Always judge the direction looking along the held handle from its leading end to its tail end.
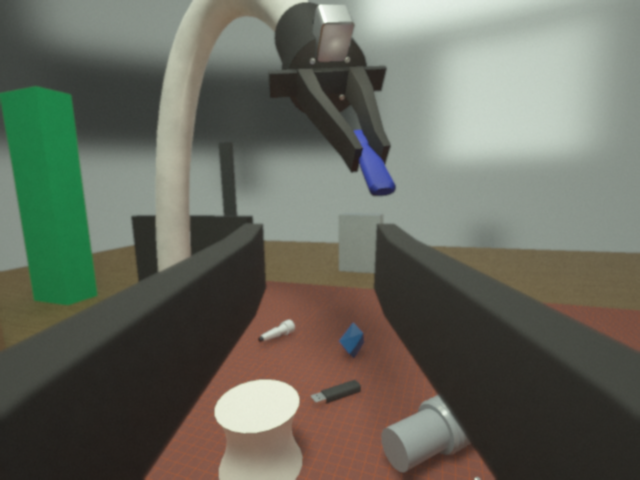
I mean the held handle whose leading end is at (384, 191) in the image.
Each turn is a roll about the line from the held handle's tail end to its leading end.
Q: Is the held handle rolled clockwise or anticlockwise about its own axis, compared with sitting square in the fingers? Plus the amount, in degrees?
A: Anticlockwise, 6.7°

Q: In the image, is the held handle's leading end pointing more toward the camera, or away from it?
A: Toward
